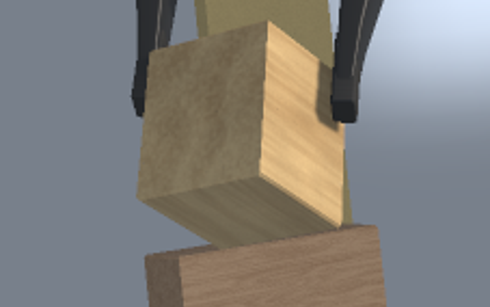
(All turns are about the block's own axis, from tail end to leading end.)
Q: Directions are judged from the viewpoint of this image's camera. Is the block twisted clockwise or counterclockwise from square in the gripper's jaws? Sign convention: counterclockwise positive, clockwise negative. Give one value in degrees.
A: 27
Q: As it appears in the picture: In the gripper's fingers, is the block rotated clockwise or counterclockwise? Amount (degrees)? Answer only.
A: Counterclockwise, 27 deg
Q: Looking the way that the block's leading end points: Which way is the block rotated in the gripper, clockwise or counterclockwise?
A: Clockwise
